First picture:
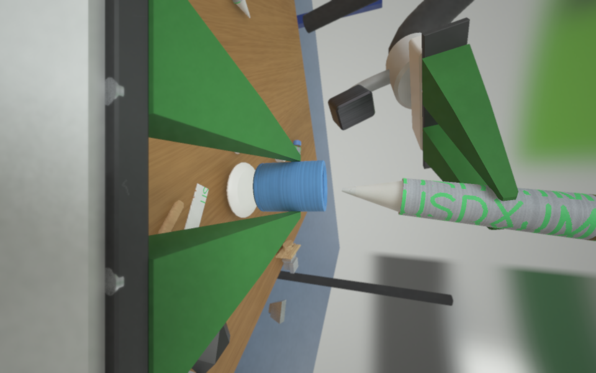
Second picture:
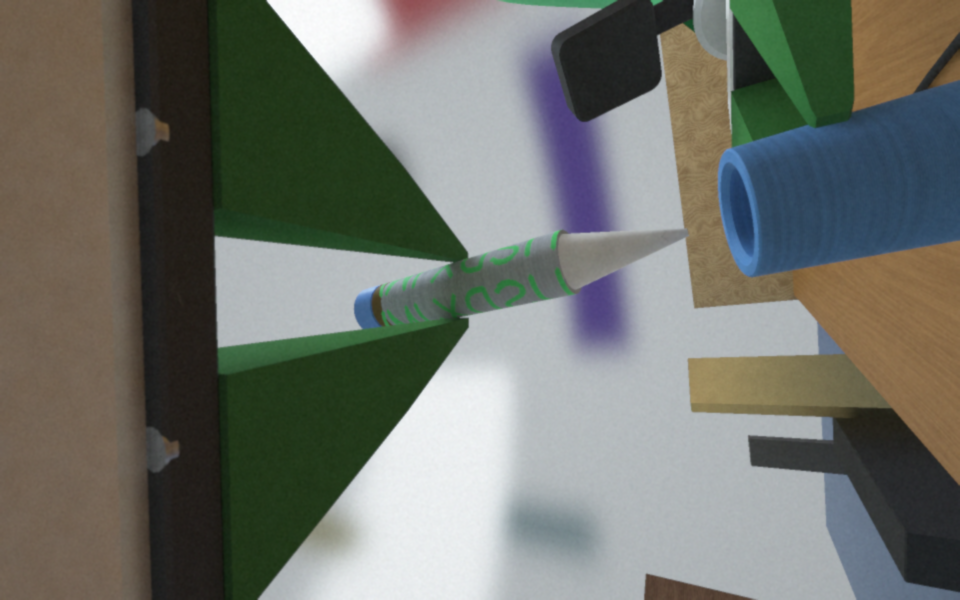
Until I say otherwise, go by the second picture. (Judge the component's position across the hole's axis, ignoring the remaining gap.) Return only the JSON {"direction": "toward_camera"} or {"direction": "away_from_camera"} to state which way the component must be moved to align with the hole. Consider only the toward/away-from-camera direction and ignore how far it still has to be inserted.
{"direction": "toward_camera"}
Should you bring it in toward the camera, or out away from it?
In toward the camera
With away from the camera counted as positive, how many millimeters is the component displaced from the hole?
2.2 mm
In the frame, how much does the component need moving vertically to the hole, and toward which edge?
1.4 mm, toward the top edge
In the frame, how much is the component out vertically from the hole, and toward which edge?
1.4 mm, toward the bottom edge
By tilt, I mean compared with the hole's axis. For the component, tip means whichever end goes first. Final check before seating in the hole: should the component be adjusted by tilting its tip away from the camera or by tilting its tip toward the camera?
It should be adjusted by tilting its tip 10° away from the camera.
